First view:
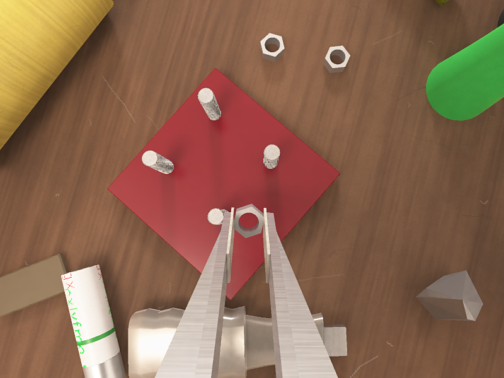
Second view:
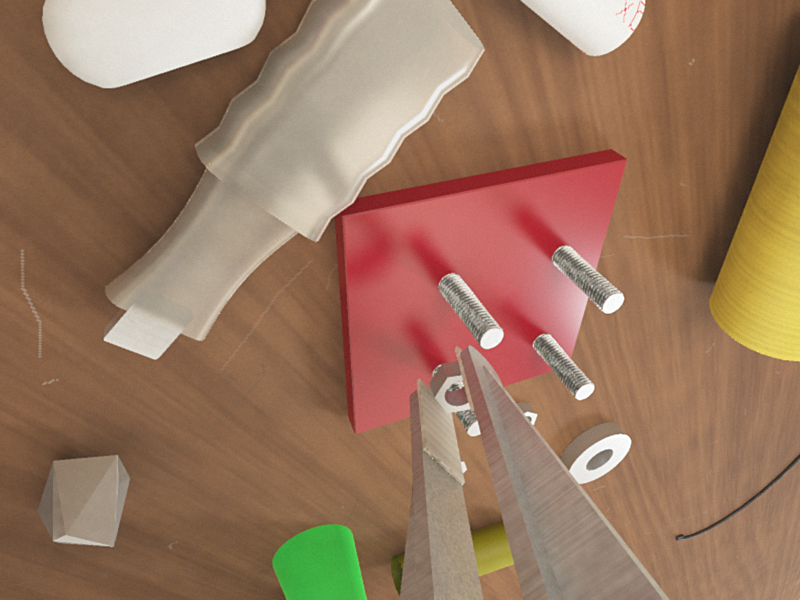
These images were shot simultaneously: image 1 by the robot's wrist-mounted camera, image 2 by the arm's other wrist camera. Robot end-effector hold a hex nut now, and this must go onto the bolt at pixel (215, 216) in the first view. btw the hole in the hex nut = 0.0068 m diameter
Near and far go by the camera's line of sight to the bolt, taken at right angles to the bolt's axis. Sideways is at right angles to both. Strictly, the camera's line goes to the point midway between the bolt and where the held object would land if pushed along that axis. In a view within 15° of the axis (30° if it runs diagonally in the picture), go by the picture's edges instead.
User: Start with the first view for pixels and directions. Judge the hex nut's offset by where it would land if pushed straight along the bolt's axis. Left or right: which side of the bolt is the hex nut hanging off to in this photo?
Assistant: right

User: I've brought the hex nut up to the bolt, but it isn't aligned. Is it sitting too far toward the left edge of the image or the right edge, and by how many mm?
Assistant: The right edge, 11.8 mm

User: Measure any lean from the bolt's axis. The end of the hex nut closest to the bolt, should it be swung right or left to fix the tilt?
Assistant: It should be swung right.

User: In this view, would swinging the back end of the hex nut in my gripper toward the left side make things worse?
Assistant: No

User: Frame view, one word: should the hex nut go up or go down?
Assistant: up

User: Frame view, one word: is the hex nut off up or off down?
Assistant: down

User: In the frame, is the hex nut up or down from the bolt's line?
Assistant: It's down from the line in the frame.

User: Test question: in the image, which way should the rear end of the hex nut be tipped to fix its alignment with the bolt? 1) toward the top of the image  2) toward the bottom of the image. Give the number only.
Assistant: 1

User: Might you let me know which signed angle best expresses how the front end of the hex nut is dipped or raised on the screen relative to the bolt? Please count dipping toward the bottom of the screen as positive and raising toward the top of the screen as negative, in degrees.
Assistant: -14°
